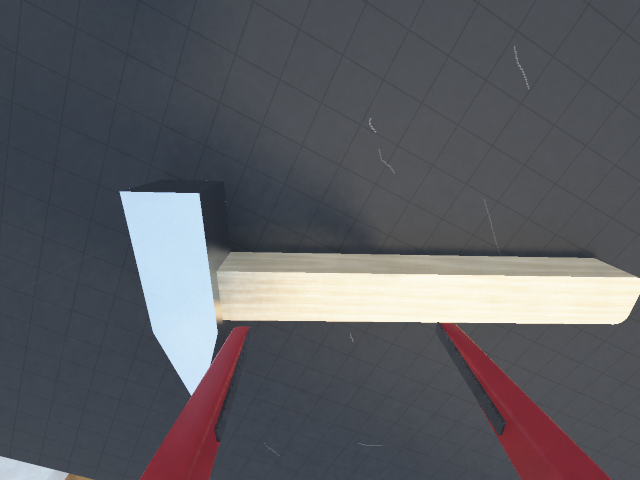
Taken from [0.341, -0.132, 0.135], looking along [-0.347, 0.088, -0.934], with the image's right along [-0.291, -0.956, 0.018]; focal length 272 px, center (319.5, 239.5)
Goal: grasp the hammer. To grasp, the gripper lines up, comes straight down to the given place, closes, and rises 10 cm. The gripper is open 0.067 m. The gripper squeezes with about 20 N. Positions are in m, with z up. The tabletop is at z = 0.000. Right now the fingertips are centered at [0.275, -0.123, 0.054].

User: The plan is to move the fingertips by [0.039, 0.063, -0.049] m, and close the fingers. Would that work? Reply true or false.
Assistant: true

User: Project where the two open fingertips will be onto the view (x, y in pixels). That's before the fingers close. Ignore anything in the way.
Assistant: [127, 237] and [260, 235]
